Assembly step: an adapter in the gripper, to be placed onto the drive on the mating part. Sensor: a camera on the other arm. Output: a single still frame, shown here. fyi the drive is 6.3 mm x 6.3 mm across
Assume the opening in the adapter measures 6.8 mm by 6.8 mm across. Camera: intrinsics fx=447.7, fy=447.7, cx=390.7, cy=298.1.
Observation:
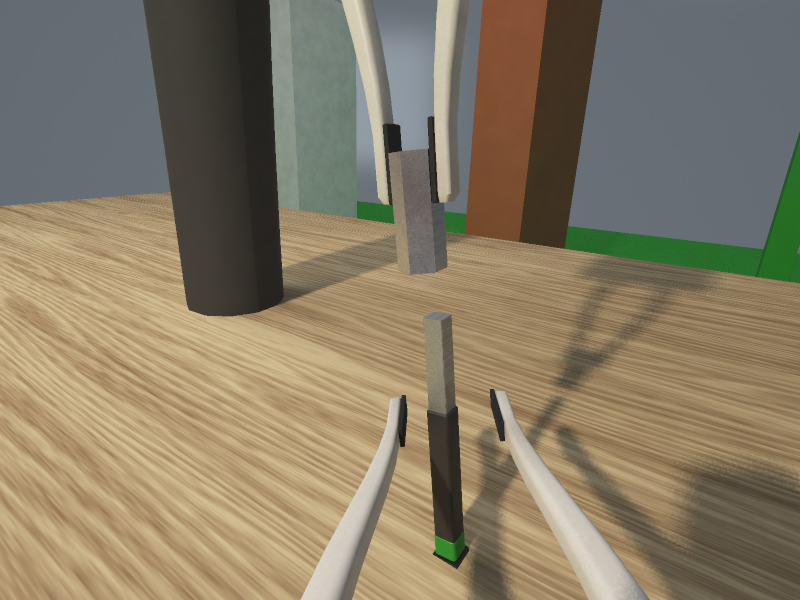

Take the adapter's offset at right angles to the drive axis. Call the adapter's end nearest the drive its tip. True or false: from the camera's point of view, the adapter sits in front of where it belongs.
True
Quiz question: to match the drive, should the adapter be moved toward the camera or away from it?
Away from it
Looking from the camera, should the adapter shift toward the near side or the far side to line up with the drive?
Far side
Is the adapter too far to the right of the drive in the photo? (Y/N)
N
